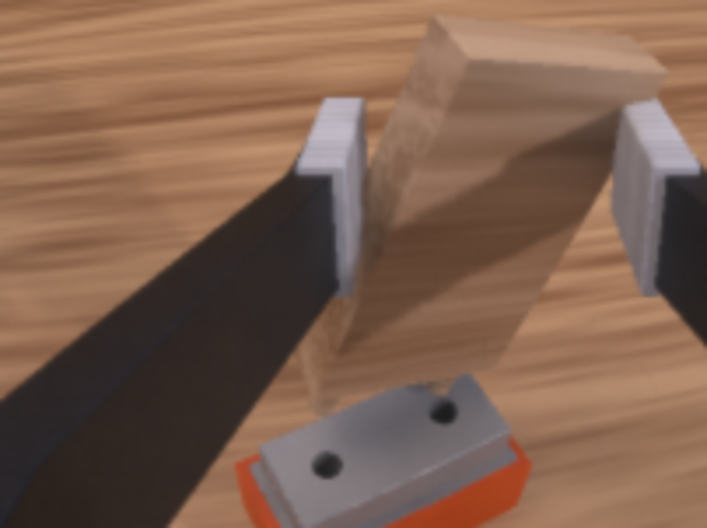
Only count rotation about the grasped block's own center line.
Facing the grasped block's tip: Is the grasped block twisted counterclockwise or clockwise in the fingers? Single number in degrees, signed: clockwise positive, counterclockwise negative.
30.6
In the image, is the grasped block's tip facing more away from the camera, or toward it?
Away
